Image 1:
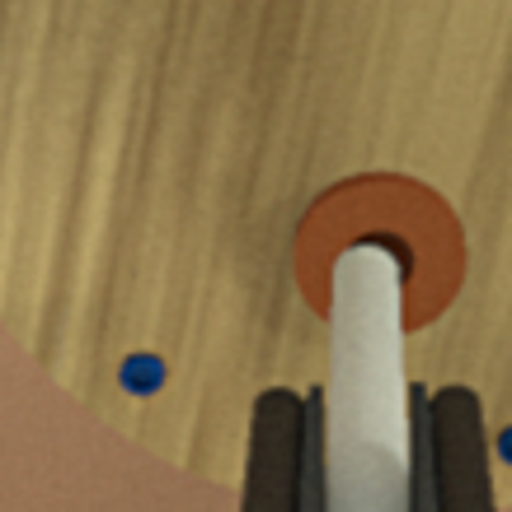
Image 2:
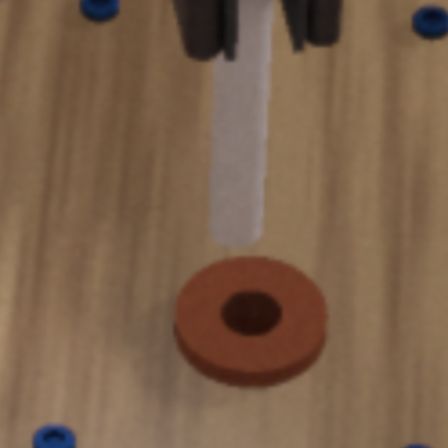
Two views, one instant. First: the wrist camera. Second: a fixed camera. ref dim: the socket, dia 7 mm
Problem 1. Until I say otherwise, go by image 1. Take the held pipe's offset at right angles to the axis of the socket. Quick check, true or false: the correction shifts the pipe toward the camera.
False
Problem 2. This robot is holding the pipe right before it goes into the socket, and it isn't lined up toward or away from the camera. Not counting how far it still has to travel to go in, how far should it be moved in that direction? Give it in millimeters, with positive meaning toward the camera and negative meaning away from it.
-3.6 mm
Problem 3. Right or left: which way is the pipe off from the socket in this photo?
It's off to the left.
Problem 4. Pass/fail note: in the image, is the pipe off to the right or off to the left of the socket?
Off to the left
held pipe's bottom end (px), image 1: (365, 275)
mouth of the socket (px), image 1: (380, 262)
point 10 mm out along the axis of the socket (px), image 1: (381, 305)
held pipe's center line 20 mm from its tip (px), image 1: (366, 377)
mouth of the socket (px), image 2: (251, 313)
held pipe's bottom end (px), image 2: (235, 228)
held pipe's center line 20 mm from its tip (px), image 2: (240, 102)
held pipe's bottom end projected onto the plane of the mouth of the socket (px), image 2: (233, 291)
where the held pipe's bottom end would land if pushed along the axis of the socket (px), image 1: (364, 230)
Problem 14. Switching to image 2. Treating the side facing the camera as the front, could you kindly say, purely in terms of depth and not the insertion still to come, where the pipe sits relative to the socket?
Behind it
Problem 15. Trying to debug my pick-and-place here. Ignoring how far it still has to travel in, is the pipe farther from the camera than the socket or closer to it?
Farther
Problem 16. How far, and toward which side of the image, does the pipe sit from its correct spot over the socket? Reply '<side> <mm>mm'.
left 2.2mm
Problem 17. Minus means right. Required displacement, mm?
-2.2 mm
